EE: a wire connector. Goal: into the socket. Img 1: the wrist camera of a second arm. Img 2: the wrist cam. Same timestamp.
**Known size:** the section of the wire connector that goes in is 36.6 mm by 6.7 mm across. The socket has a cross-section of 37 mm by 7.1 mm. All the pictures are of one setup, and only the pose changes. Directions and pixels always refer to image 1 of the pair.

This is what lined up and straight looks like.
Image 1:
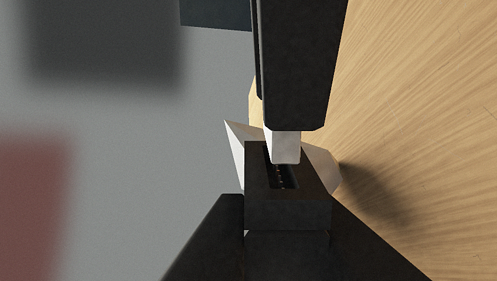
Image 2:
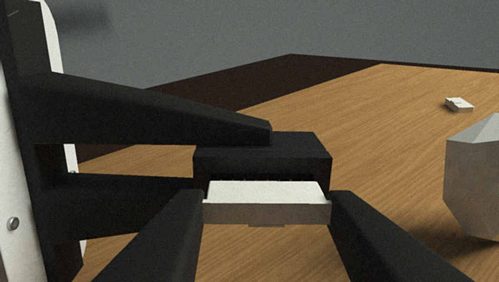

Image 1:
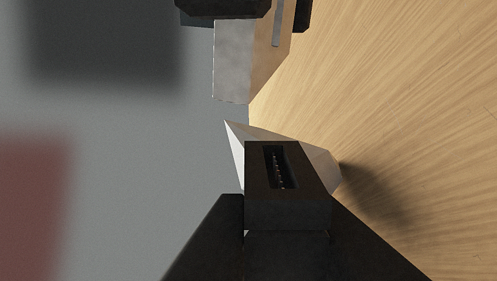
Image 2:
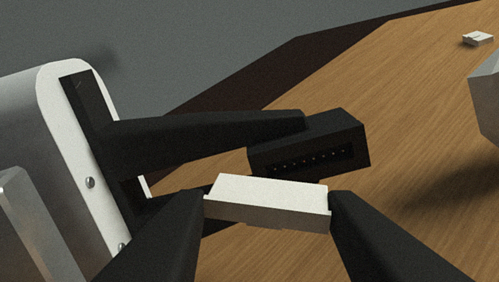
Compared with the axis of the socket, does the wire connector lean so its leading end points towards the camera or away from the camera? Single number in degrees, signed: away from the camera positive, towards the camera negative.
14

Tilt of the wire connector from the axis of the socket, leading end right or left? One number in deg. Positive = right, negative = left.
-5

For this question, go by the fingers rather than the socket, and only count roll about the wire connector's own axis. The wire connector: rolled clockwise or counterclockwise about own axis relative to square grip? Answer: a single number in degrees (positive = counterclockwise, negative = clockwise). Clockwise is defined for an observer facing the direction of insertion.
1

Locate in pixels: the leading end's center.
(258, 72)

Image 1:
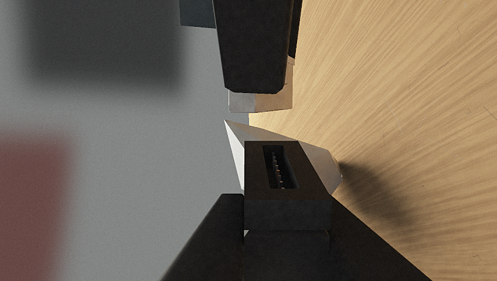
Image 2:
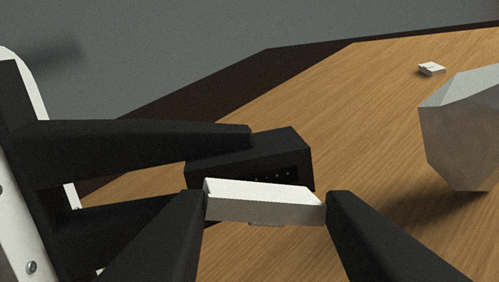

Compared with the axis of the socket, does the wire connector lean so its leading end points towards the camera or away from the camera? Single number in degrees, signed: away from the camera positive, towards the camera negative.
-8

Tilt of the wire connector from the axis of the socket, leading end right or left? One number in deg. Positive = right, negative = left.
1

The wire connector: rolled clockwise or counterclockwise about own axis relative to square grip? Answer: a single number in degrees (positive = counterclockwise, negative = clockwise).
-10

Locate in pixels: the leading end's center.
(265, 110)
